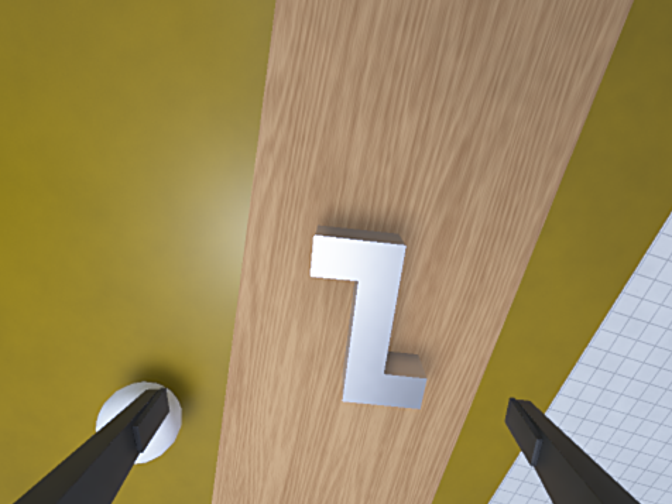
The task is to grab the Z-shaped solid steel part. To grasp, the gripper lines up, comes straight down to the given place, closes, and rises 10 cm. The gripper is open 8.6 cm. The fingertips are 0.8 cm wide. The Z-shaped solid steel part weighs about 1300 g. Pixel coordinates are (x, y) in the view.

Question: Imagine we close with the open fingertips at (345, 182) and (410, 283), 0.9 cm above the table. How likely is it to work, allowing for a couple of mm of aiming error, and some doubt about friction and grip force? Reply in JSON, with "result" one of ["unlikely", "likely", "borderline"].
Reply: {"result": "unlikely"}
